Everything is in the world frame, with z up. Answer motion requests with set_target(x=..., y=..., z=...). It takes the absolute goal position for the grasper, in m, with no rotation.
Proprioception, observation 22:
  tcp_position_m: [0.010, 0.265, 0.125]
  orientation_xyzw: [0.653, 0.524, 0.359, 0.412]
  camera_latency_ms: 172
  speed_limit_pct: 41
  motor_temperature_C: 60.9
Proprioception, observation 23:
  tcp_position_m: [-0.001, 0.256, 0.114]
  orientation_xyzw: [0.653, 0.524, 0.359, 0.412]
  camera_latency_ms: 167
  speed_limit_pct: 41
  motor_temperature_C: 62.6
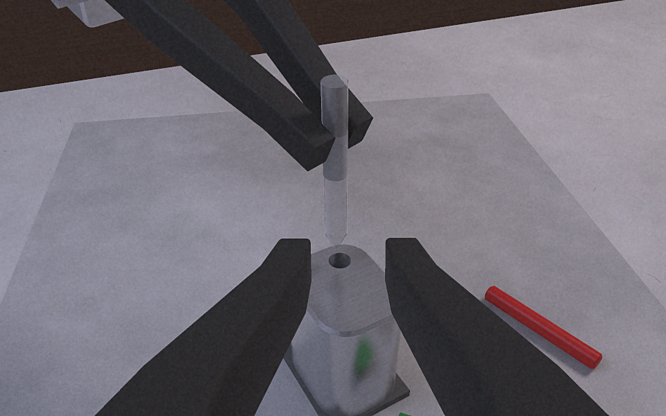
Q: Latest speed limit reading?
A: 41%
